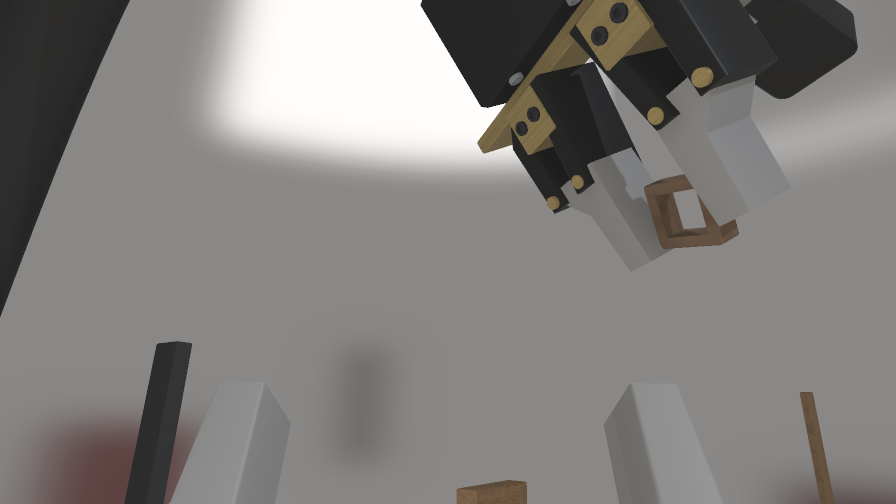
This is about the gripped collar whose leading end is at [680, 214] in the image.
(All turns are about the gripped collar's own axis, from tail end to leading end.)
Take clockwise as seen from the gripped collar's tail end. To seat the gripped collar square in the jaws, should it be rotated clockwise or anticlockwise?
clockwise

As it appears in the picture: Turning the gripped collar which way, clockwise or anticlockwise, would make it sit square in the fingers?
anticlockwise

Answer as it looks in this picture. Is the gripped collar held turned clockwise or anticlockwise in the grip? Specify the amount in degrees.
clockwise, 19.7 degrees
